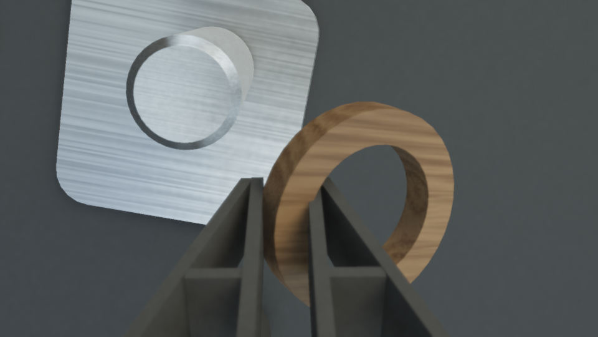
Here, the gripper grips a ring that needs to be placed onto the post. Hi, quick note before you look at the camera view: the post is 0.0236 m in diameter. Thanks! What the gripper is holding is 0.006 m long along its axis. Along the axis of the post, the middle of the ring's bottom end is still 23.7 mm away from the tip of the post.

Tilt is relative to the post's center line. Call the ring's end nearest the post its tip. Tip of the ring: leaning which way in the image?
Left
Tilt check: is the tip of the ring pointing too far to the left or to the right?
left
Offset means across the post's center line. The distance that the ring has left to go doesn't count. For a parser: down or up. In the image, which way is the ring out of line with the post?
down
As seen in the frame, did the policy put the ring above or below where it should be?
Below
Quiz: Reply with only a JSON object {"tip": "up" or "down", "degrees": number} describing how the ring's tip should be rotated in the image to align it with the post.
{"tip": "down", "degrees": 5}
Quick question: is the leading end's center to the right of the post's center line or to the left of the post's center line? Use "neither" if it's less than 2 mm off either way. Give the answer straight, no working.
Right
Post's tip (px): [182, 95]
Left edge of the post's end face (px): [133, 95]
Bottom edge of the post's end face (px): [184, 142]
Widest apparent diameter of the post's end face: 99 px
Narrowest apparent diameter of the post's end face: 94 px
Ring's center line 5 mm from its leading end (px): [367, 213]
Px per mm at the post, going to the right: 5.0
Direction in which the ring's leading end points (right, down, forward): [-0.50, -0.30, 0.82]
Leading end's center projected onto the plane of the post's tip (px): [339, 169]
